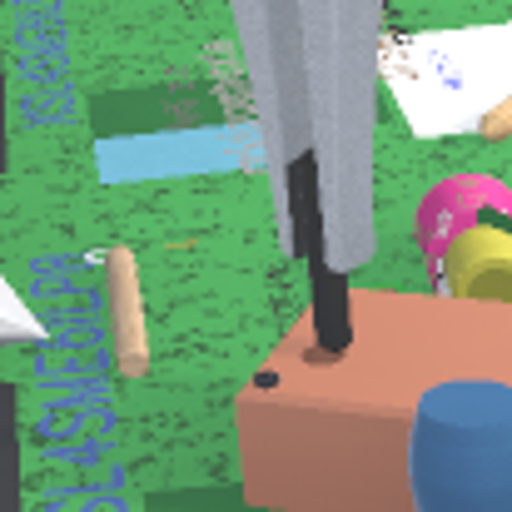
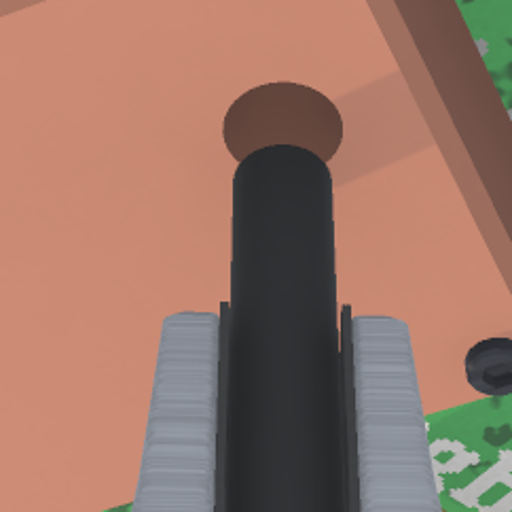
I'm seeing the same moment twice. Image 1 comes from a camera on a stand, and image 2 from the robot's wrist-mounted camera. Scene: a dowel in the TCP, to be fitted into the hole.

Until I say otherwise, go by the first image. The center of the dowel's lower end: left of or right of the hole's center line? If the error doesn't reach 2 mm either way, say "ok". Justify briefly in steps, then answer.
Tip at [334, 346], hole at [322, 355]
Gap along the axis ≈ 0.6 mm
Pushed straight in, it lands at [334, 348]
Its miss has a component of 12.9 px right
Scale that way ≈ 4.59 px/mm
Offset = 12.9 / 4.59 = 2.8 mm
So: Right
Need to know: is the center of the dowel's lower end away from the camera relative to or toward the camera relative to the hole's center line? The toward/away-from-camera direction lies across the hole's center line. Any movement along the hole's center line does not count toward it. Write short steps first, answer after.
The first image: tip at [334, 346], hole at [322, 355]
The second image: tip at [282, 172], hole at [282, 130]
Let g be the gap along the axis, d the offset away from the first image's camera, and s the offset to the right in the first image
s ≈ 2.8 mm
In the first image it looks 1.8 mm out along the axis: 0.9 g + 0.44 d = 1.8
In the second image it looks -0.1 mm across the axis (right is positive): 0.69 d - 0.72 s = -0.1
Solving: g = 0.6 mm, d = 2.8 mm
So: Away
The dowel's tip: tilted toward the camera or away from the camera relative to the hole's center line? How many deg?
0 degrees
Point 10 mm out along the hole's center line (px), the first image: [318, 313]
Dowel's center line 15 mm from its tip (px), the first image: [329, 283]
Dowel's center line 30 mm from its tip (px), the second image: [284, 445]
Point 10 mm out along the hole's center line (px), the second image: [283, 210]
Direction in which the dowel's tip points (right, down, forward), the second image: [0.03, -0.53, 0.85]
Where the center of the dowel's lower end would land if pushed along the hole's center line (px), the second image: [282, 168]
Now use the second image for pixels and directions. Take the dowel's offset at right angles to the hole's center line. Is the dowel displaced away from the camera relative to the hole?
Yes
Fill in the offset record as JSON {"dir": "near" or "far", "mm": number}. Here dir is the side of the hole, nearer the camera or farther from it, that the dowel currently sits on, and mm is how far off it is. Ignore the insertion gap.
{"dir": "far", "mm": 4.0}
